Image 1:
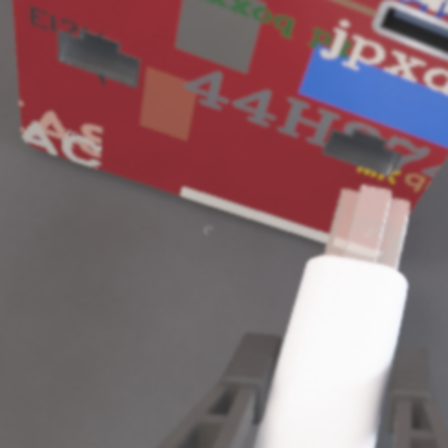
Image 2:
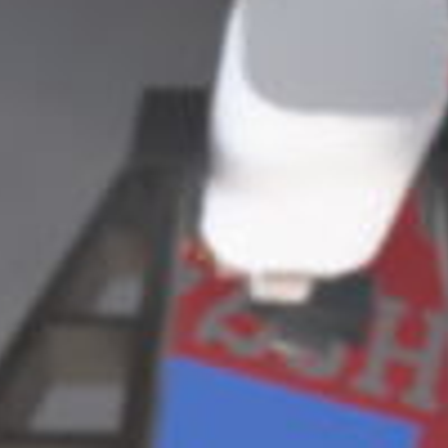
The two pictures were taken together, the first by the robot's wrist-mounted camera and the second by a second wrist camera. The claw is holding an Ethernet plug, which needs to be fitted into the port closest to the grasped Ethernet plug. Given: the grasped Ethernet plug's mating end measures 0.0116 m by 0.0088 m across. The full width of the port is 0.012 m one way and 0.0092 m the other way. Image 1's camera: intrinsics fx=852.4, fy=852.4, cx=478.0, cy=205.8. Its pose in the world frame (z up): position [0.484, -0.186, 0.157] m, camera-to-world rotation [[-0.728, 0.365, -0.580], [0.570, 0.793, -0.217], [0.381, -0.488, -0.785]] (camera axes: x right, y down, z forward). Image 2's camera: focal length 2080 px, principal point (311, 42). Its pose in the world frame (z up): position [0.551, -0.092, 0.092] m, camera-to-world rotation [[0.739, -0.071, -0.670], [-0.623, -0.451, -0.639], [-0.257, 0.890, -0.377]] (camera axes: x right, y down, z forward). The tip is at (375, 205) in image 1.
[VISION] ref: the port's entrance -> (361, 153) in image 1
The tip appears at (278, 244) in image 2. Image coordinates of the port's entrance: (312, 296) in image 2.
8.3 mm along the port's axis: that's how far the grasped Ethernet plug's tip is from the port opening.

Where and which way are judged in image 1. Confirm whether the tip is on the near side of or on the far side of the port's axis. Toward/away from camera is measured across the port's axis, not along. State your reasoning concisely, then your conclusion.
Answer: Image 1: tip at (375, 205), port at (361, 153)
Image 2: tip at (278, 244), port at (312, 296)
Let g be the gap along the axis, d the offset away from image 1's camera, and s the offset to the right in image 1
s ≈ 4.6 mm
In image 1 it looks 8.1 mm out along the axis: 0.8 g + 0.59 d - 0.01 s = 8.1
In image 2 it looks 3.3 mm out along the axis: 0.27 g + 0.93 d - 0.25 s = 3.3
Solving: g = 8.5 mm, d = 2.3 mm
Answer: Far side
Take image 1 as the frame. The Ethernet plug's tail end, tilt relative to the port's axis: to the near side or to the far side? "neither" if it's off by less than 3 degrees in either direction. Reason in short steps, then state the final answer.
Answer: If it were straight, the Ethernet plug would be seen about 57° from end-on
It's seen about 56° from end-on
Its tail end leans 57 - 56 = 1° to the near side, so its tip points to the far side
Answer: neither
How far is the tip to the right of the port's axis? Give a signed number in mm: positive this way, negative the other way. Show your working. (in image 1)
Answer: Tip at (375, 205), port at (361, 153)
Gap along the axis ≈ 8.3 mm
Pushed straight in, it lands at (385, 167)
Its miss has a component of 26.1 px right
Scale that way ≈ 5.68 px/mm
Offset = 26.1 / 5.68 = 4.6 mm
Answer: +4.6
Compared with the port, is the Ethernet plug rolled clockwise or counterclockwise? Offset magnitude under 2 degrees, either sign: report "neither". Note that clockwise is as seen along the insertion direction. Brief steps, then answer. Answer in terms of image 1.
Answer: Across its tip, its midline runs from (342, 199) to (408, 211)
Matched to the port, that would run from (343, 194) to (406, 216)
So it's rolled about 15° counterclockwise
Answer: Counterclockwise
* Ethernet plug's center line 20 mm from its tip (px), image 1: (350, 306)
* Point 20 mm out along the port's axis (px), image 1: (335, 248)
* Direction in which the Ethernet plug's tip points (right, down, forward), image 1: [0.13, -0.81, 0.57]
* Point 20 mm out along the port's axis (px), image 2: (335, 241)
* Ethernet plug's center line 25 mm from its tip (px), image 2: (303, 167)
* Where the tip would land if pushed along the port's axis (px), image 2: (270, 266)
